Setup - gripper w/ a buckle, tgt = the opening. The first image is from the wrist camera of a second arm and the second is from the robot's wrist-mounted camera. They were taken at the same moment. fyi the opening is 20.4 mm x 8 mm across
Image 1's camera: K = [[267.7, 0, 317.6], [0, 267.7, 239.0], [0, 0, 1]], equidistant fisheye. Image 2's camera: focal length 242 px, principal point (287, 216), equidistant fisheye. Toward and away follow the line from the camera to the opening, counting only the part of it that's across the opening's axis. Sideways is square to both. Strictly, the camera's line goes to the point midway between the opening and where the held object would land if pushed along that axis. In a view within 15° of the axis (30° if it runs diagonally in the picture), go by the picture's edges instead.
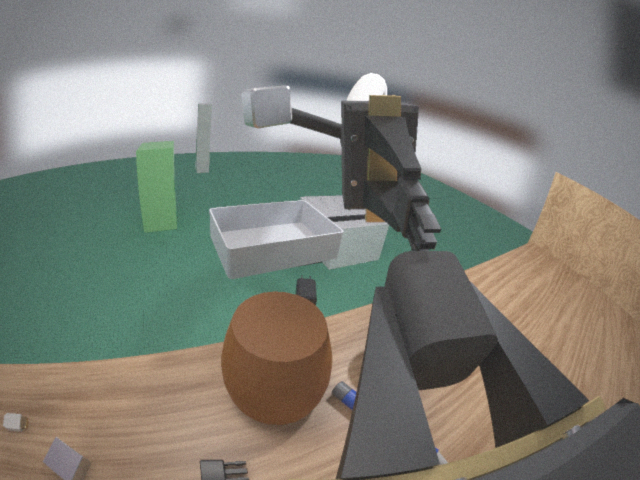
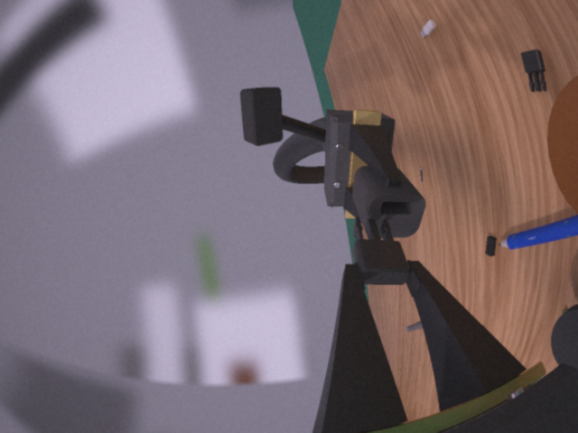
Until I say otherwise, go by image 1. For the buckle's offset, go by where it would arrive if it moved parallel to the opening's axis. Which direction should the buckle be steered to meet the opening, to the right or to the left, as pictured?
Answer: It should be steered to the left.
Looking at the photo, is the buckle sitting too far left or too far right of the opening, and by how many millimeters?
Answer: Too far right, 14.7 mm
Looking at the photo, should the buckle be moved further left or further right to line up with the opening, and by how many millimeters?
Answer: Further left, 14.7 mm
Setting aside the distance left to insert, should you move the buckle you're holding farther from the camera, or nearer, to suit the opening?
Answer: Farther
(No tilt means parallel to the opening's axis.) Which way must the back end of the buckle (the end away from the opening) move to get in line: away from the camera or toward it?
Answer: Away from the camera
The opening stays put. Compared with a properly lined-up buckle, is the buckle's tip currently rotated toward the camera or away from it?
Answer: The tip is rotated 3.2° away from the camera.
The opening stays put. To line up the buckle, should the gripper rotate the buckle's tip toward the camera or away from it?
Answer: Rotate the tip 3.2° toward the camera.
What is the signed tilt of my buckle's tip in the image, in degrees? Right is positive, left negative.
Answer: -1.8°
